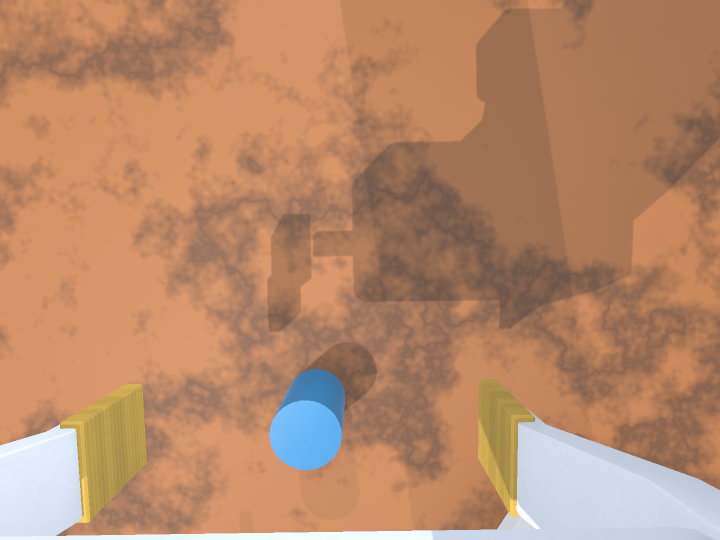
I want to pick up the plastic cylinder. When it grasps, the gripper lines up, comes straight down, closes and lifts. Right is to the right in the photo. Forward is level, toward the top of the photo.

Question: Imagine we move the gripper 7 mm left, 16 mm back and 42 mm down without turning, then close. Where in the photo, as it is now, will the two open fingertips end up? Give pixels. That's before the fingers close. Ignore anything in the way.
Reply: [190, 409] and [427, 406]

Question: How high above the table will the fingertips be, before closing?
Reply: 23 mm

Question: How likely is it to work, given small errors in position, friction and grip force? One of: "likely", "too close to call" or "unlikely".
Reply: likely
